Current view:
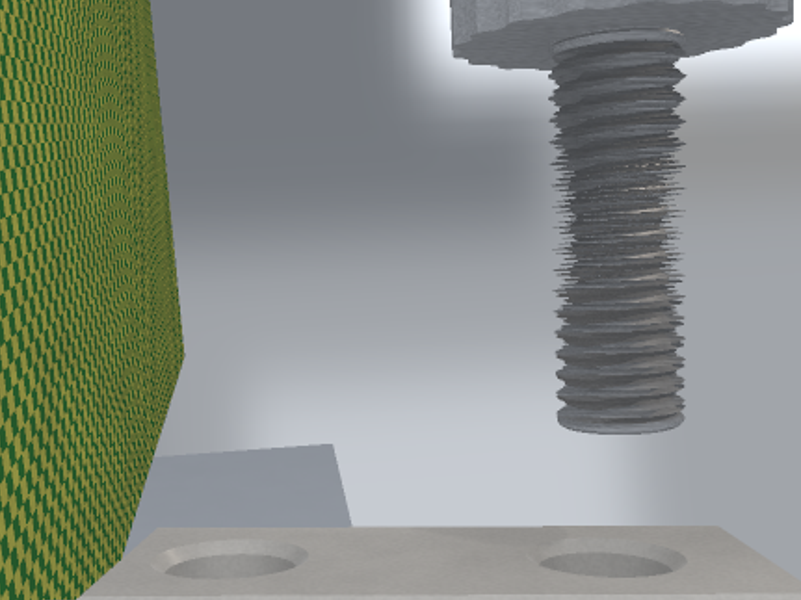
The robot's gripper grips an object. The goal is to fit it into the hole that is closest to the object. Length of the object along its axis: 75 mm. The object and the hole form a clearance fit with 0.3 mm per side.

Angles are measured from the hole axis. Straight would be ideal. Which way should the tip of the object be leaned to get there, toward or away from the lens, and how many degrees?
Toward the lens, 5°
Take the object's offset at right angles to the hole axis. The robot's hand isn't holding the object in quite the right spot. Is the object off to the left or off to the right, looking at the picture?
It's off to the right.
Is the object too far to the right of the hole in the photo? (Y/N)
Y
